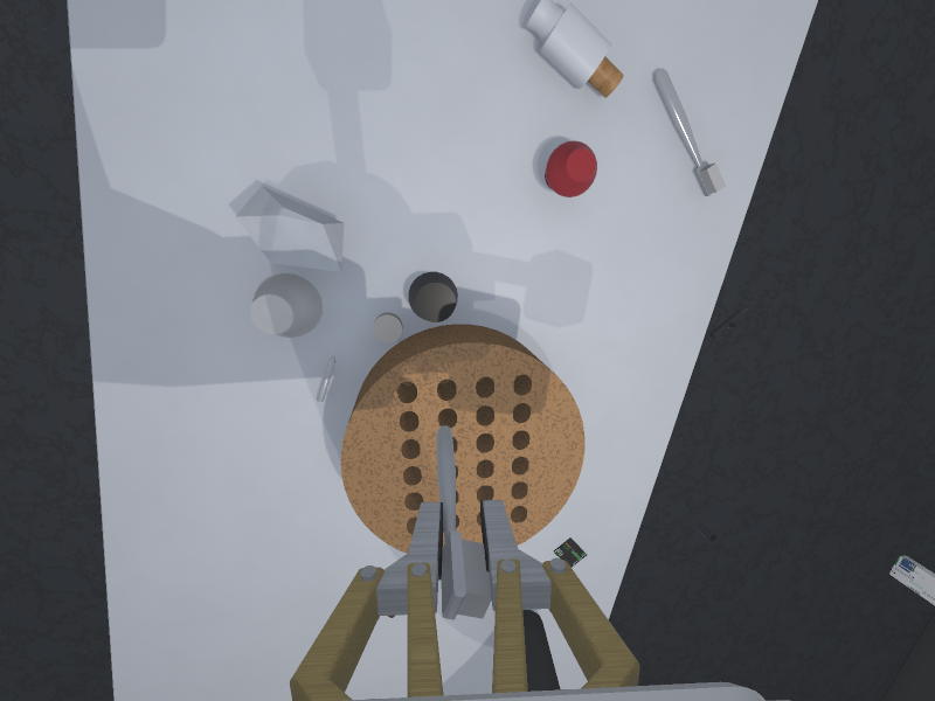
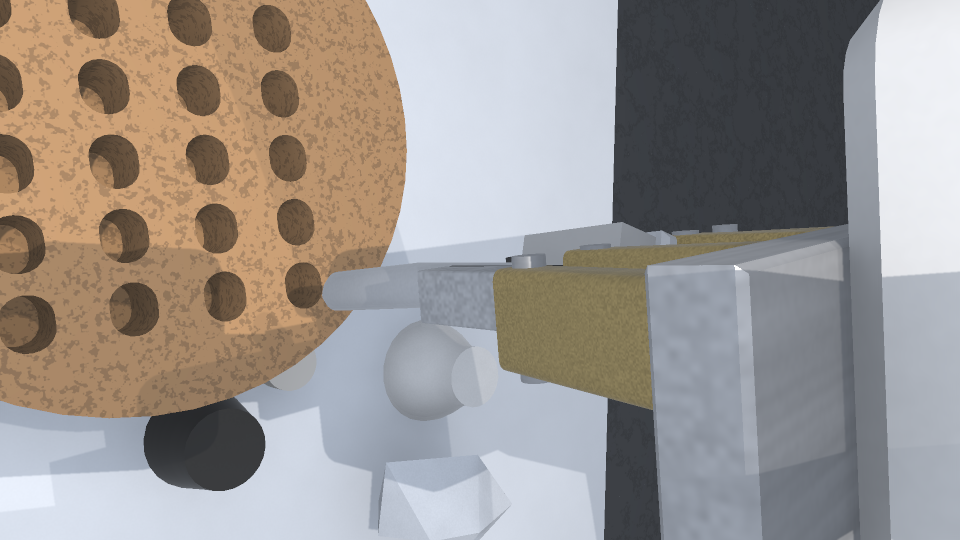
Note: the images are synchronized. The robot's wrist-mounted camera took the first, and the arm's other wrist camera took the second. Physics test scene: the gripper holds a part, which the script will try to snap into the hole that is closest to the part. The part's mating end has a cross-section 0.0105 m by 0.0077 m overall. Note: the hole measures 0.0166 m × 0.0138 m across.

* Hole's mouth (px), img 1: (446,389)
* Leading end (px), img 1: (443,430)
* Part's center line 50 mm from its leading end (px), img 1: (447,486)
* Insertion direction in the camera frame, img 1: [-0.14, -0.27, 0.95]
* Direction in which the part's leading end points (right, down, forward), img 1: [-0.09, -0.29, 0.95]
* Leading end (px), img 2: (330,291)
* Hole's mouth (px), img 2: (225,296)
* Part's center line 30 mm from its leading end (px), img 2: (393,287)
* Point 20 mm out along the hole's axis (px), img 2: (248,296)
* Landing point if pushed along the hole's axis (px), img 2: (246,292)
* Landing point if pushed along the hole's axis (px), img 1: (436,390)

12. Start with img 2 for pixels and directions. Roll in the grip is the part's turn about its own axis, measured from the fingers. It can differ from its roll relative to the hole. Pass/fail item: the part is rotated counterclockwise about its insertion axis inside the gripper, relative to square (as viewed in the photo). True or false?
False

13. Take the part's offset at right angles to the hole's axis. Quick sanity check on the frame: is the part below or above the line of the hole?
Above

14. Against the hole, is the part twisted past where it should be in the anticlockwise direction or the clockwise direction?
clockwise

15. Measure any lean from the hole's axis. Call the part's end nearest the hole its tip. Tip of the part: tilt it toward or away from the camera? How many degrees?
Away, 3°

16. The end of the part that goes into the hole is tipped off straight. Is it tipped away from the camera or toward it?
toward

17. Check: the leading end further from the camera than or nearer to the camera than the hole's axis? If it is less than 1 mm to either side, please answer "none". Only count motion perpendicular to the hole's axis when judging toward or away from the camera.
Further

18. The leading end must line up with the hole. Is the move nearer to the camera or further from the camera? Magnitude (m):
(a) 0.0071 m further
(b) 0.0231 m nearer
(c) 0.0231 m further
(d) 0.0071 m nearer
d

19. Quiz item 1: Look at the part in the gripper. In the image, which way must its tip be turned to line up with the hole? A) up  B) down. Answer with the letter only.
A

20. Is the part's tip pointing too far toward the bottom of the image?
Yes

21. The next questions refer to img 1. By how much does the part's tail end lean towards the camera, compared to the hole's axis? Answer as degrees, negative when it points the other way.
-1

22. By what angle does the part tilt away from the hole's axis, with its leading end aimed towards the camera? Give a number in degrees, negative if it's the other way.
1
